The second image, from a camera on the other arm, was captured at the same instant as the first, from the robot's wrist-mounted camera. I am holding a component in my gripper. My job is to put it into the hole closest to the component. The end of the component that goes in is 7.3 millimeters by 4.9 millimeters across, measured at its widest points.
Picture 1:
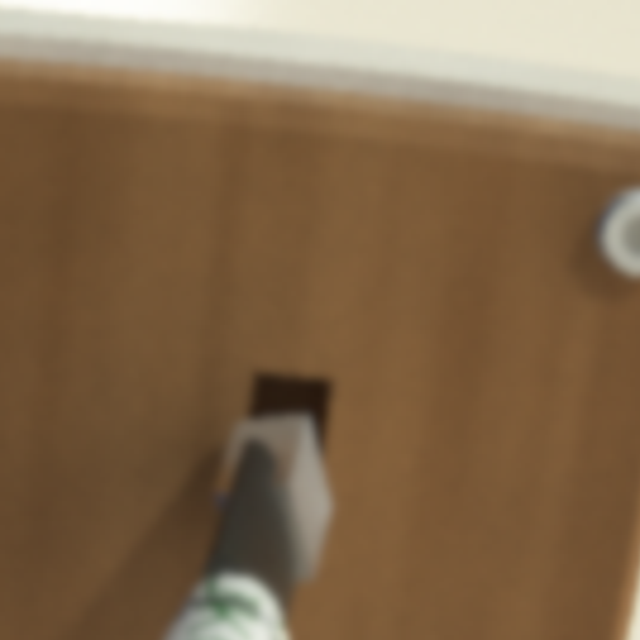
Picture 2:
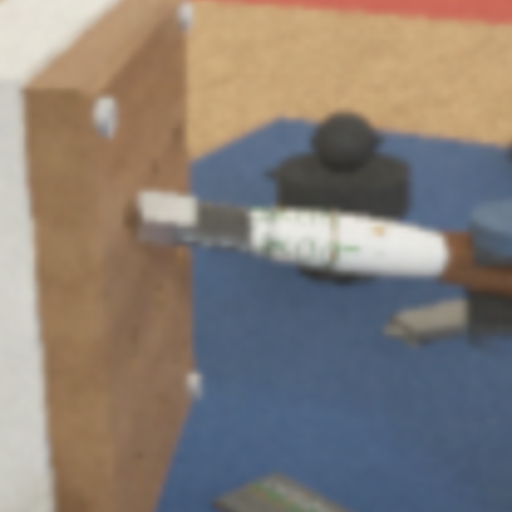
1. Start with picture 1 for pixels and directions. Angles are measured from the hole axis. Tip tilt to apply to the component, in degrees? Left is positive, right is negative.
+17°

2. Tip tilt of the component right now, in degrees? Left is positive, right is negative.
-17°

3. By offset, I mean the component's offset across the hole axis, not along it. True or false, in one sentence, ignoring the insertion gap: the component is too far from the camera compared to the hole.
True, it is too far from the camera.

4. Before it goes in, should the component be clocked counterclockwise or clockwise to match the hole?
clockwise

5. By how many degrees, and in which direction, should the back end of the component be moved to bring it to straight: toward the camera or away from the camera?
10°, toward the camera

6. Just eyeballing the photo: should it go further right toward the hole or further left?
It should go further right.

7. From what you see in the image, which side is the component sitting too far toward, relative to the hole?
The left
